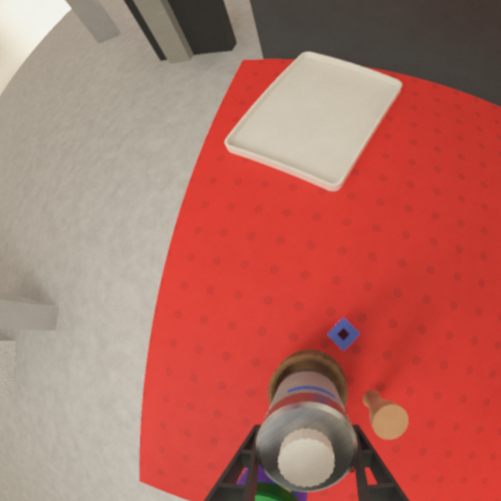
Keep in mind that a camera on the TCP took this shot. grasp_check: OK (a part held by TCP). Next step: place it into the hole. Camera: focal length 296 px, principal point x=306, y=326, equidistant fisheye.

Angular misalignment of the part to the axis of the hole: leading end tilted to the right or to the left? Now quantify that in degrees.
Left, 3°
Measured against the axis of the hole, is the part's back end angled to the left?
No
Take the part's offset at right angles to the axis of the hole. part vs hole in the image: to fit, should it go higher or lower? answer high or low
high
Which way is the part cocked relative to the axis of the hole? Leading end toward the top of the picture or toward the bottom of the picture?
Up
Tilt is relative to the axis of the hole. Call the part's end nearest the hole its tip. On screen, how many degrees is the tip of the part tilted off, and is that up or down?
3°, up
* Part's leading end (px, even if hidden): x=307, y=397
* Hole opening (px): x=307, y=394
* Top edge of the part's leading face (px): x=307, y=370
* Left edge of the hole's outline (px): x=273, y=393
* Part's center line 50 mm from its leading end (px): x=306, y=418
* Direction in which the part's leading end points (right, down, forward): [0.00, -0.01, 1.00]
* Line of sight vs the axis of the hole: 12°
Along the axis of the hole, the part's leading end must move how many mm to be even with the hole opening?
Unclear from nearly end-on: roughly 0 to 21 mm. A look from the side would settle it.
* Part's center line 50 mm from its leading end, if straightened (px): x=302, y=414
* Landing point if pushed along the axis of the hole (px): x=307, y=396
